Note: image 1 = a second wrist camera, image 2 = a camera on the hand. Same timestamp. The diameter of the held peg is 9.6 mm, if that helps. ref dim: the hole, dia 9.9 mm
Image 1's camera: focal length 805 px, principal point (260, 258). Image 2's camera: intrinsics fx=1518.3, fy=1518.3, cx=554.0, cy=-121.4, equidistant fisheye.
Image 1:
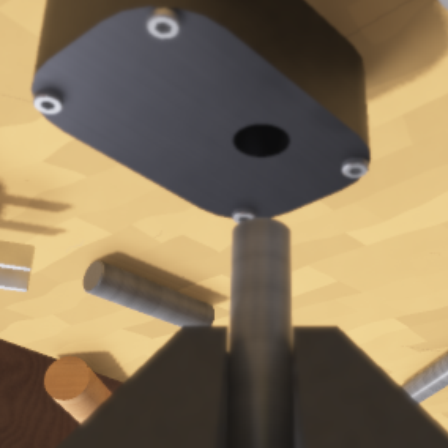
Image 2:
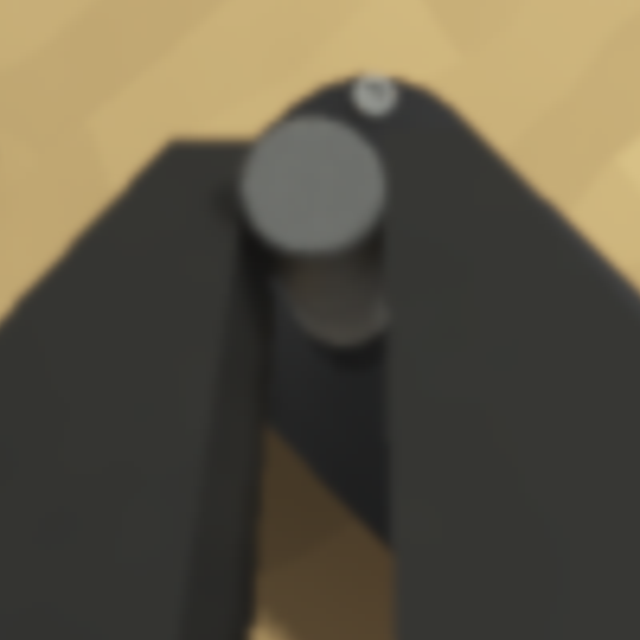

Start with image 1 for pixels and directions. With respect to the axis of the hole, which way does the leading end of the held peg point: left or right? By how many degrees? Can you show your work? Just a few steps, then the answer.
Leading end at (261, 230)
30 mm back along its center line: (260, 411)
If it were straight, that would be at (260, 411)
The difference has a component of 0.7 px left
At about 6.92 px/mm, that's 0.7 / 6.92 = 0.1 mm
Its rear end leans asin(0.1 / 30) = 0° that way
So: 0 degrees
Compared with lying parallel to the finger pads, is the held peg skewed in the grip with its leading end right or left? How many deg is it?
0 degrees
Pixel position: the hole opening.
(261, 141)
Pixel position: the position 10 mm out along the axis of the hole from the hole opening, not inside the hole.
(261, 190)
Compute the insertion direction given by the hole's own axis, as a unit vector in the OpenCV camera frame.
[0.00, -0.89, 0.46]
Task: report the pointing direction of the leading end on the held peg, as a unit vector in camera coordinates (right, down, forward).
[0.01, -0.89, 0.46]
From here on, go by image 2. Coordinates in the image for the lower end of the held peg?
(343, 294)
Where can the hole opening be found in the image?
(353, 323)
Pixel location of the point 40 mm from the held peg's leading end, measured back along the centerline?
(311, 192)
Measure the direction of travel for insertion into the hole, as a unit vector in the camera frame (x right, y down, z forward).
[-0.08, 0.43, 0.90]
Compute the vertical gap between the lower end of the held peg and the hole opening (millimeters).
17.6 mm
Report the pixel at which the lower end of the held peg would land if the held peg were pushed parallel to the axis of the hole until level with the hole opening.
(353, 322)
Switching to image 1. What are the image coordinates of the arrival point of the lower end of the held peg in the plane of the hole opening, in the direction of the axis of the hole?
(261, 141)
